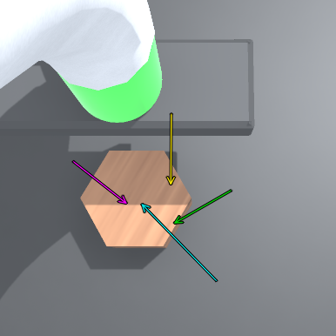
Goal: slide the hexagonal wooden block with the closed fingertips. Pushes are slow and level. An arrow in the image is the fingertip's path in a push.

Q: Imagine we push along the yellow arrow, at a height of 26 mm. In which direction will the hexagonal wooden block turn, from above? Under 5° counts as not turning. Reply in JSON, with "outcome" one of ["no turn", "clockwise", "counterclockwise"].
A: {"outcome": "clockwise"}
